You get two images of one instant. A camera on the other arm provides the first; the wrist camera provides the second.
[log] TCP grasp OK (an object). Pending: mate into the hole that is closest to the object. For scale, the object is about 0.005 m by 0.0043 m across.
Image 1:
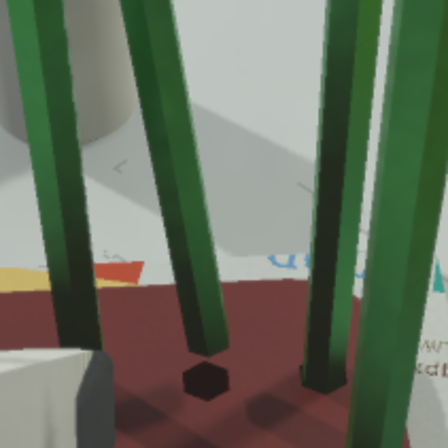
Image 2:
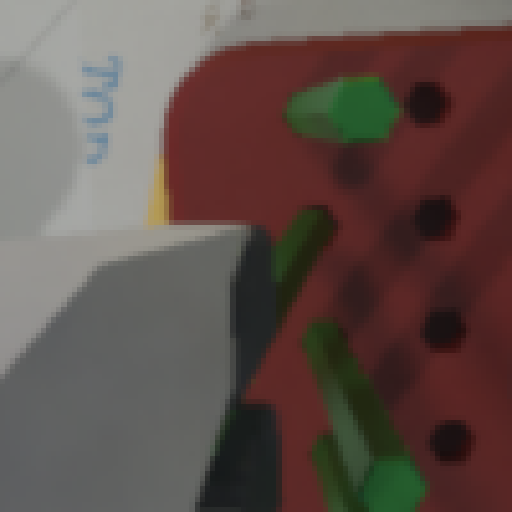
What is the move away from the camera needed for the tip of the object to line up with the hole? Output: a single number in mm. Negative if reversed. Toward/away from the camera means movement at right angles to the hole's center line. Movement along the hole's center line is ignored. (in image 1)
-0.6
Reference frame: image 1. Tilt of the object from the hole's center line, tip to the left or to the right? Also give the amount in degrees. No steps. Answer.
7 degrees right
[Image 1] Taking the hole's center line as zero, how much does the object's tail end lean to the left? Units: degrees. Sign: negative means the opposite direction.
7
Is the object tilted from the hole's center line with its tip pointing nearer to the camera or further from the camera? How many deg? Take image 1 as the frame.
10 degrees nearer
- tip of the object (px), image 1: [209, 344]
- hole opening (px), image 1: [206, 381]
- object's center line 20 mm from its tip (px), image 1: [180, 186]
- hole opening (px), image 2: [315, 228]
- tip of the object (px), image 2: [312, 227]
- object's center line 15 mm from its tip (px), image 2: [294, 257]
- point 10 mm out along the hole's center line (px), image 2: [320, 234]
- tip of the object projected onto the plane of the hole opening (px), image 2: [309, 224]
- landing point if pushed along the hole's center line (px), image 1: [210, 376]
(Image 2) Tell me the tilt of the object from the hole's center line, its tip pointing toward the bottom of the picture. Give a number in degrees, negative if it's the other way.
-7
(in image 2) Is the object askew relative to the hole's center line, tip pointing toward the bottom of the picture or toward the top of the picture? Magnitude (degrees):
7 degrees up
